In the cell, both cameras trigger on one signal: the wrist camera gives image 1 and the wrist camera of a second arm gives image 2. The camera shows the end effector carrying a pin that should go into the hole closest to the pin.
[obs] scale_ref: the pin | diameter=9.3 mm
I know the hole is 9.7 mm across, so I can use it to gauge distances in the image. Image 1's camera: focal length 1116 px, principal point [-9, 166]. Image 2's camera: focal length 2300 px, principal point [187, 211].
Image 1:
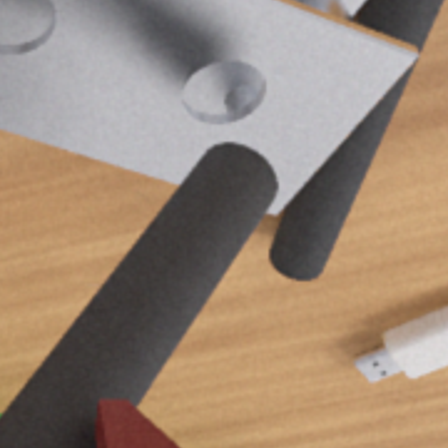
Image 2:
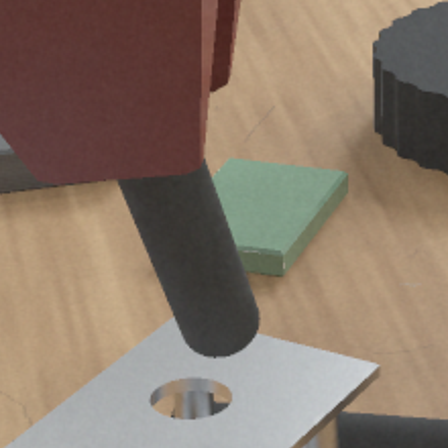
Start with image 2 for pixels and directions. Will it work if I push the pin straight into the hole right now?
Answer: Not yet. Swing the pin's tail end 9.6° right and 32.5° to the far side, pivoting on its tip. Shift the pin 4 mm left. Then slide it straight in.
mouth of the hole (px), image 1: [224, 93]
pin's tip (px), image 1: [238, 177]
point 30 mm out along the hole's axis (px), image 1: [277, 295]
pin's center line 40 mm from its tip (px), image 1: [62, 422]
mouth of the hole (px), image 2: [191, 398]
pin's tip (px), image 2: [220, 322]
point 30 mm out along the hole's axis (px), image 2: [178, 164]
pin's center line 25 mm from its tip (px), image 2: [176, 209]
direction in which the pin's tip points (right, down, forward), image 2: [0.20, 0.52, 0.83]
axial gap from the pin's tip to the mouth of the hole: 10 mm
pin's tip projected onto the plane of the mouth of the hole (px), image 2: [223, 397]
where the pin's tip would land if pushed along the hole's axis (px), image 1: [223, 117]
